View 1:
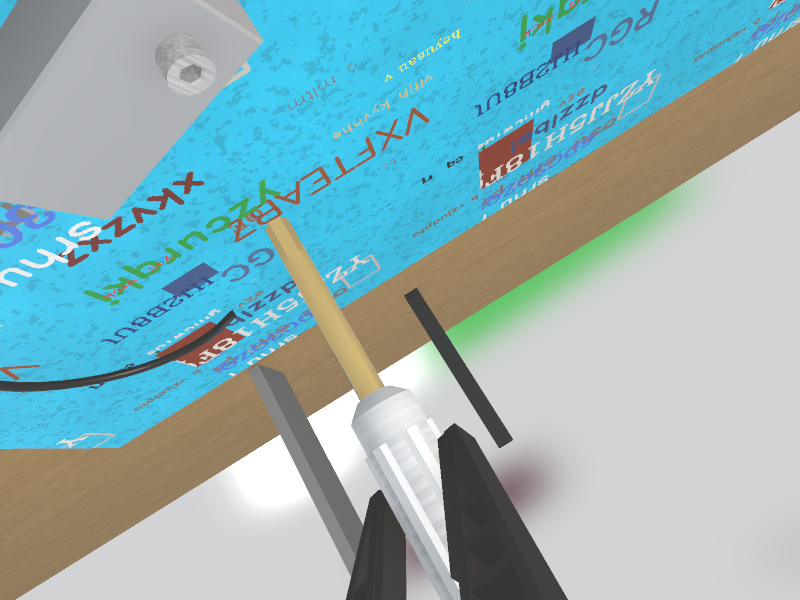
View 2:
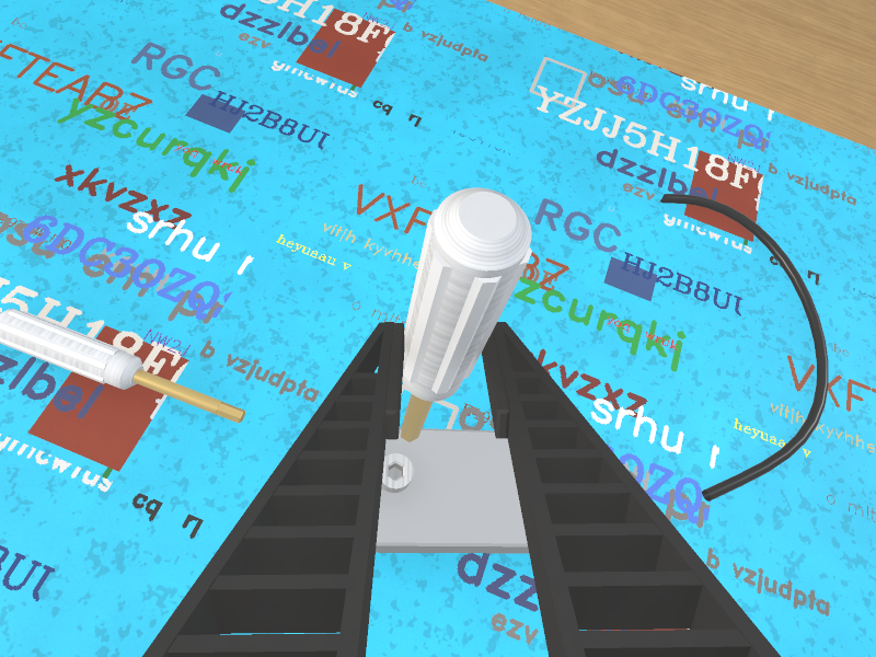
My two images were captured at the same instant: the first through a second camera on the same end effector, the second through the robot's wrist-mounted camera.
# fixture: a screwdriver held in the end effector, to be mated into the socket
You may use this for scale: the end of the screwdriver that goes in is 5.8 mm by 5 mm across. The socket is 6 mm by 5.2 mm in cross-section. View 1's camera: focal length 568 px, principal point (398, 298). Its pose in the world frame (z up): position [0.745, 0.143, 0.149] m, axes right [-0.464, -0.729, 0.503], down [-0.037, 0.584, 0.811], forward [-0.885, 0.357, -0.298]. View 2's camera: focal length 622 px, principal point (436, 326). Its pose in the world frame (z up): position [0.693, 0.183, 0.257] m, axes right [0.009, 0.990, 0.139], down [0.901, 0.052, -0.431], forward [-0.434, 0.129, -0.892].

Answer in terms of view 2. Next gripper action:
It's lined up and straight, so guide it straight in.
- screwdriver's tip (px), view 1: (275, 223)
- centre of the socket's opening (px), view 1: (191, 75)
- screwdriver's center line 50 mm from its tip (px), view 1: (383, 412)
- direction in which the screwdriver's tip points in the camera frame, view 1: [-0.50, -0.81, 0.30]
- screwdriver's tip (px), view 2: (409, 433)
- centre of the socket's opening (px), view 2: (395, 470)
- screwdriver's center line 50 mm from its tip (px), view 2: (432, 369)
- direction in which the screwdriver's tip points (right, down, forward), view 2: [-0.14, 0.43, 0.89]
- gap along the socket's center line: 48.9 mm
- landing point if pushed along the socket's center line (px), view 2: (395, 470)
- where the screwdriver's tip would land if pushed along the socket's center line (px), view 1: (192, 75)
